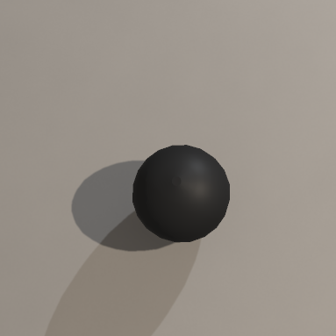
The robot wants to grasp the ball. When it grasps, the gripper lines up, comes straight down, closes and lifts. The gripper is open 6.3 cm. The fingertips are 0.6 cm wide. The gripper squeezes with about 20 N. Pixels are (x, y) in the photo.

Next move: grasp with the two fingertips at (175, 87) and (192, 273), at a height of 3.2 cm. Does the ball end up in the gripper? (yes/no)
no
